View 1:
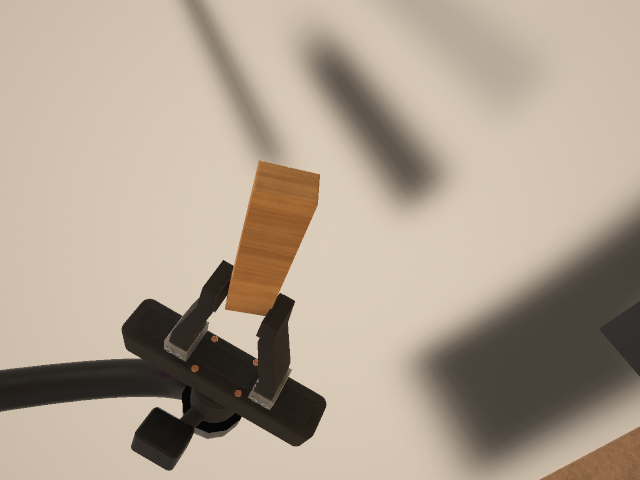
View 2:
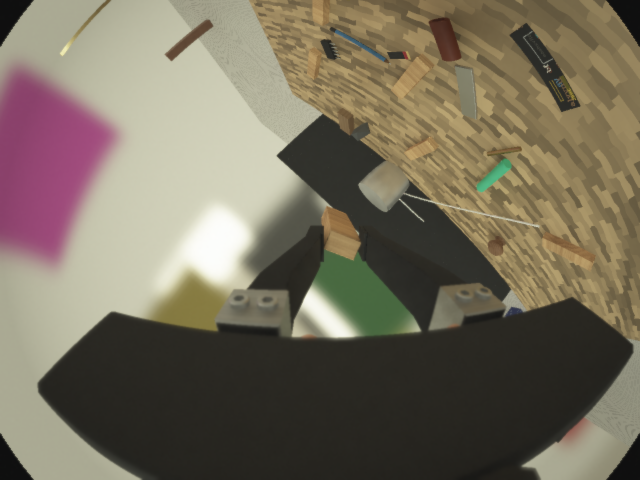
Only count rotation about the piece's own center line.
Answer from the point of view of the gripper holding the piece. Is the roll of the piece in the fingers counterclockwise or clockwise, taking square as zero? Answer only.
clockwise

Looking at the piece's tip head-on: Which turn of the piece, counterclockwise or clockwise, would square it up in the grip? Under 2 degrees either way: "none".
clockwise
